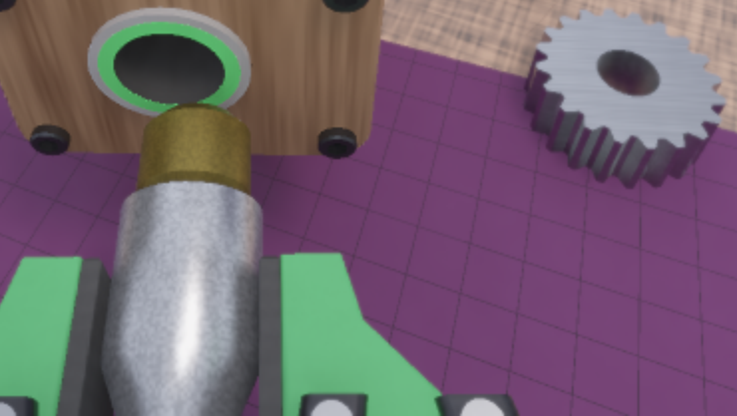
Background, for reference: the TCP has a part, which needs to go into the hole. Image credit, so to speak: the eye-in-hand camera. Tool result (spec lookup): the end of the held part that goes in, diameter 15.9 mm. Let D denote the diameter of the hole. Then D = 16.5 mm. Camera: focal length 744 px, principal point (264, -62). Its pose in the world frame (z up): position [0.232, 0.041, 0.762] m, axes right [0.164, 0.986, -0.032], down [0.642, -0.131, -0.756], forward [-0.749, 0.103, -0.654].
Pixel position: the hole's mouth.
(169, 70)

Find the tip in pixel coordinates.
(198, 122)

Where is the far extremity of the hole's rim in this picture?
(165, 104)

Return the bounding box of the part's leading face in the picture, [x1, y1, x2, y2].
[161, 102, 235, 141]

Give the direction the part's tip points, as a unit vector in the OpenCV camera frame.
[0.00, -0.72, 0.70]

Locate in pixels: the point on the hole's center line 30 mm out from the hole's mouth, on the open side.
(135, 273)

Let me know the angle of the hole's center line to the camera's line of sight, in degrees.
52°

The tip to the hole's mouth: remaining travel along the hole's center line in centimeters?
0.4 cm

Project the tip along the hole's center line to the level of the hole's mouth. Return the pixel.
(201, 100)

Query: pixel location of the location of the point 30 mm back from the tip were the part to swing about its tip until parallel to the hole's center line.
(172, 335)

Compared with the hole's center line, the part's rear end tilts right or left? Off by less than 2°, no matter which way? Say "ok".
Right

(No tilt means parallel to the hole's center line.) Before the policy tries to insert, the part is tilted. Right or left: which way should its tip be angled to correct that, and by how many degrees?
Right, 3 degrees

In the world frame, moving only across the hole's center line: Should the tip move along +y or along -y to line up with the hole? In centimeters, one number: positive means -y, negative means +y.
0.4

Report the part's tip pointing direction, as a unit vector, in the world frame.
[-0.98, 0.17, 0.09]

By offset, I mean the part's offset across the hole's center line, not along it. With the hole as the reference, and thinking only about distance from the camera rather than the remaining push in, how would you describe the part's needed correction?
Closer to the camera

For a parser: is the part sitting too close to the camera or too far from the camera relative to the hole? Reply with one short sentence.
It is too far from the camera.

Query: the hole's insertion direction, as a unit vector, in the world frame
[-0.98, 0.20, 0.00]

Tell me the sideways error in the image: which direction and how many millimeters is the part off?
Right, 5 mm

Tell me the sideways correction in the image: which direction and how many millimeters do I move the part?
Left, 5 mm

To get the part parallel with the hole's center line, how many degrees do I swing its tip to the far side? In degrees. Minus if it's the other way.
5

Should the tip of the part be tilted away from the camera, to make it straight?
Yes
